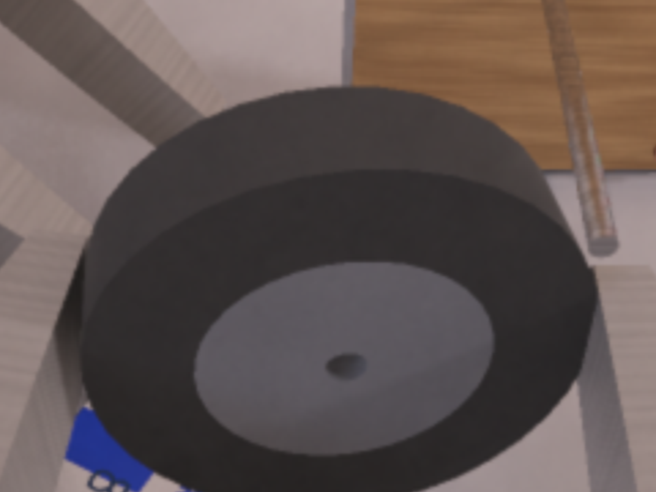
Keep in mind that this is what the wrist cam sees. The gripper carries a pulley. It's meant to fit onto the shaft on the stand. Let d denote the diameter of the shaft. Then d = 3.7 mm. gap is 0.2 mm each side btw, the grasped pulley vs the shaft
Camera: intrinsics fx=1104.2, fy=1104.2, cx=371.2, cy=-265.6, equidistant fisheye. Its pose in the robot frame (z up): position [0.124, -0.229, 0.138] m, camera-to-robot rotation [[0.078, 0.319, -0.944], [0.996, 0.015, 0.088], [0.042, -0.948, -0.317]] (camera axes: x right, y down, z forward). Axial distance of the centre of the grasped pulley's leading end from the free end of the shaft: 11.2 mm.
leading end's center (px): [326, 274]
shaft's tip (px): [603, 247]
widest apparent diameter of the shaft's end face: 32 px
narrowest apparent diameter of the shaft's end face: 21 px
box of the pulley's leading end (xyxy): [85, 81, 556, 420]
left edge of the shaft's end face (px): [587, 248]
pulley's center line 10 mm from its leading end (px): [340, 341]
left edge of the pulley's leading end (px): [92, 305]
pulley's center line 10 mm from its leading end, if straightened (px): [320, 344]
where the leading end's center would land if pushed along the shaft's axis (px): [333, 205]
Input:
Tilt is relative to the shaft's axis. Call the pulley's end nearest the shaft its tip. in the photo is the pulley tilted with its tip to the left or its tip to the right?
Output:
left
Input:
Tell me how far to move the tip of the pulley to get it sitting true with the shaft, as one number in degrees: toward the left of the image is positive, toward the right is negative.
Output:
-12°
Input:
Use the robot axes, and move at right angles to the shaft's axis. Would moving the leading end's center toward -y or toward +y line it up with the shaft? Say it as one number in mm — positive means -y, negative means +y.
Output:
-32
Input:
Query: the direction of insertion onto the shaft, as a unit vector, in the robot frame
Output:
[-0.99, 0.11, 0.00]
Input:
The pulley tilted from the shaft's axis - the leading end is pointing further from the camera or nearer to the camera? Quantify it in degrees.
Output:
1 degree further
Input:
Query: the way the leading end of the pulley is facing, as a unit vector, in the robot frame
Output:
[-0.99, -0.09, -0.05]
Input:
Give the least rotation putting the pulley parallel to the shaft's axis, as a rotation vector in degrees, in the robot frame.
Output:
[0, 3, -11]
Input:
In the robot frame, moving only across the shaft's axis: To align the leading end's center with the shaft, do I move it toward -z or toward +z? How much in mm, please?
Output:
6 mm -z
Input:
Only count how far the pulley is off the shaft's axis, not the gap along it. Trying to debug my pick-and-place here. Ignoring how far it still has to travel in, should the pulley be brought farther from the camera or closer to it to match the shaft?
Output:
Farther
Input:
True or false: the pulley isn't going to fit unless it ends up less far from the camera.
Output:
False
